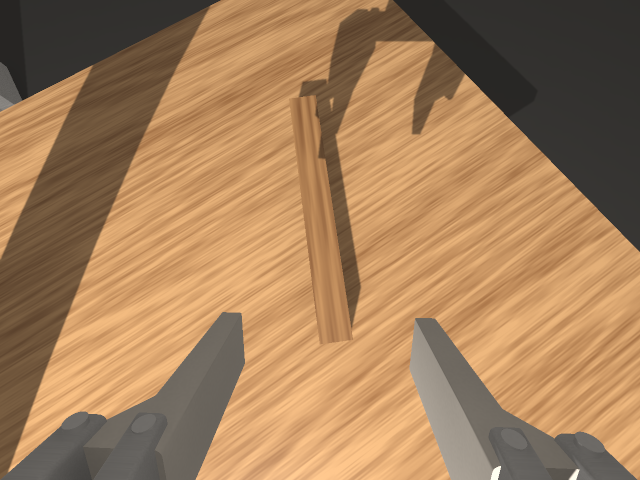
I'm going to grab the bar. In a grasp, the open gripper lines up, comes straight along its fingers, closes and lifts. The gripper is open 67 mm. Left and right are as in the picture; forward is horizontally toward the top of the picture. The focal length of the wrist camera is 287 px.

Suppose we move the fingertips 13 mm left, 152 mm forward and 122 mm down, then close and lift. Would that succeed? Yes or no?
Yes
